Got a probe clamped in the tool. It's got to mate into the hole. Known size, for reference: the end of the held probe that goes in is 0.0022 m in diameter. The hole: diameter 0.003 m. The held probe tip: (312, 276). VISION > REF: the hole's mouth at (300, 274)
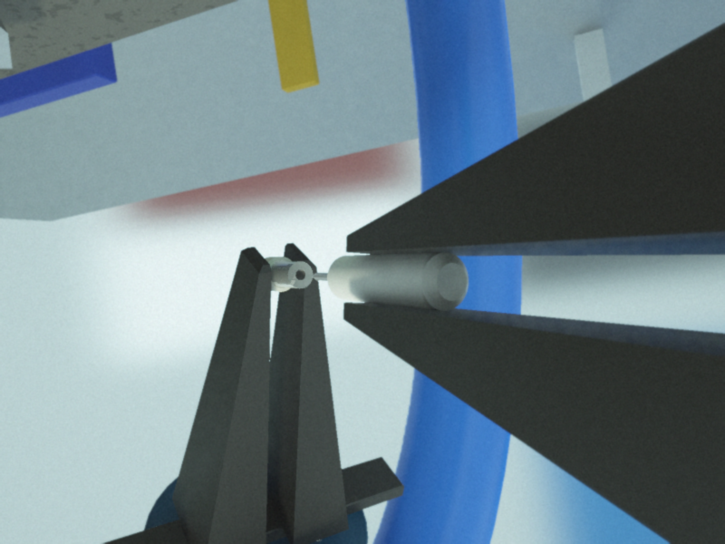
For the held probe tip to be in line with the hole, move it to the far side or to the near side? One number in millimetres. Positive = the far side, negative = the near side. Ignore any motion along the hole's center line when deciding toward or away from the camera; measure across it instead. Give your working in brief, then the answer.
Tip at (312, 276), hole at (300, 274)
Gap along the axis ≈ 1.5 mm
Pushed straight in, it lands at (310, 276)
Its miss has a component of 9.9 px to the far side
Scale that way ≈ 3.35 px/mm
Offset = 9.9 / 3.35 = 3.0 mm
Answer: -3.0
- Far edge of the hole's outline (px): (305, 275)
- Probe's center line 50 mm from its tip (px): (416, 280)
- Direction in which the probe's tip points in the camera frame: [-0.49, -0.01, 0.87]
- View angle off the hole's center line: 23°
